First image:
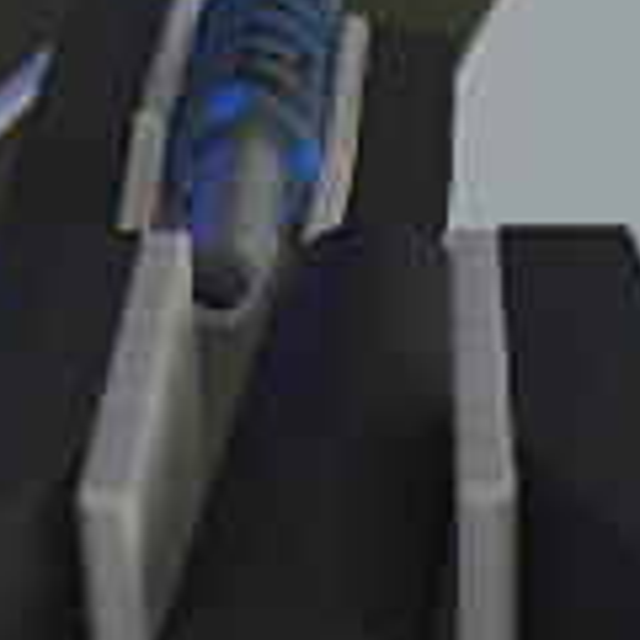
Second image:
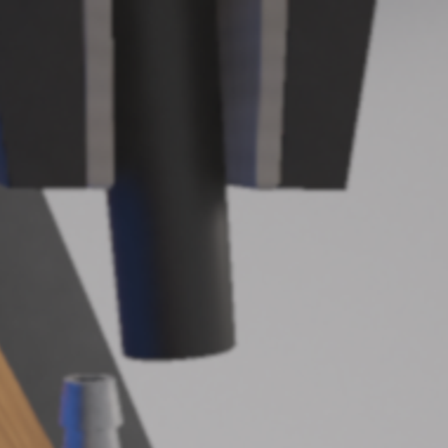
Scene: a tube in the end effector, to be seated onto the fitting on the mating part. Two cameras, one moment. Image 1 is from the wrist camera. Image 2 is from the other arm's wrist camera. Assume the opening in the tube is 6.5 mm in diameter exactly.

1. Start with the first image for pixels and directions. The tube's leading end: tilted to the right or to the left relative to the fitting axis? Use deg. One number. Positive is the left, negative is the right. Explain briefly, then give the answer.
Leading end at (377, 312)
30 mm back along its center line: (307, 608)
If it were straight, that would be at (365, 619)
The difference has a component of 58.7 px to the left
At about 24.02 px/mm, that's 58.7 / 24.02 = 2.4 mm
Its back end leans asin(2.4 / 30) = 5° that way, so its leading end points to the right
Answer: -5
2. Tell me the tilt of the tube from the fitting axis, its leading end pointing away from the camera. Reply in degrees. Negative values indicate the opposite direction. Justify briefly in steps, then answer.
If it were straight, the tube would be seen about 25° from end-on
It's seen about 25° from end-on
Its back end leans 25 - 25 = 0°
Answer: 0
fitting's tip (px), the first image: (218, 286)
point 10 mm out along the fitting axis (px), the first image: (202, 369)
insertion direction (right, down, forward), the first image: [-0.05, -0.42, 0.91]
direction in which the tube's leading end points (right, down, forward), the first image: [0.03, -0.41, 0.91]
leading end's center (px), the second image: (179, 351)
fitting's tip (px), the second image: (89, 378)
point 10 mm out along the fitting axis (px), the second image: (86, 268)
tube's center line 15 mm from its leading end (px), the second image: (165, 183)
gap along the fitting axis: 2.3 mm
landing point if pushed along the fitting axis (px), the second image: (179, 376)
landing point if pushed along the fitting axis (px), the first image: (378, 294)
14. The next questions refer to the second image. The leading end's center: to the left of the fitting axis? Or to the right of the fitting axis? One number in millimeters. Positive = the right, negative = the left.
+8.6
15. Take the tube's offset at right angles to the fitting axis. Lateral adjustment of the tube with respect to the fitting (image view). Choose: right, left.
Left
